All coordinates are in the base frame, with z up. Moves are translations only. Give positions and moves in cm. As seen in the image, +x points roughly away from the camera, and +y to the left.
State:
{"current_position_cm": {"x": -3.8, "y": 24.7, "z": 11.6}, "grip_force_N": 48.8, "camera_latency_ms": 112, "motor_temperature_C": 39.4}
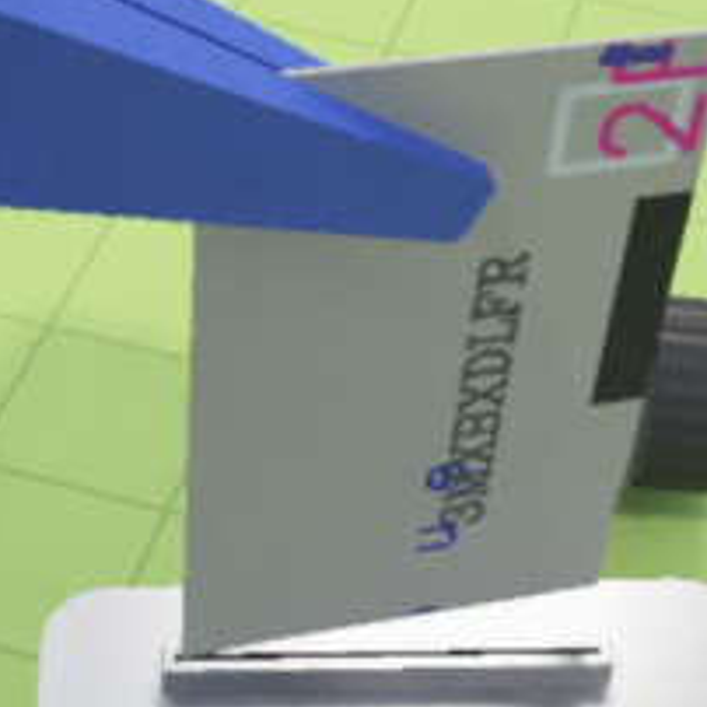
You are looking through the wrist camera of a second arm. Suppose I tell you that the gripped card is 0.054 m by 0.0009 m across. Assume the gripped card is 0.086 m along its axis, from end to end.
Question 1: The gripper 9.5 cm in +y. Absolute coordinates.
{"x": -3.8, "y": 34.2, "z": 11.6}
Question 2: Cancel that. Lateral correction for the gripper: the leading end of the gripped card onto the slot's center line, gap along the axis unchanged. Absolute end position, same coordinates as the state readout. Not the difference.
{"x": -3.8, "y": 24.7, "z": 11.6}
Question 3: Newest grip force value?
48.8 N
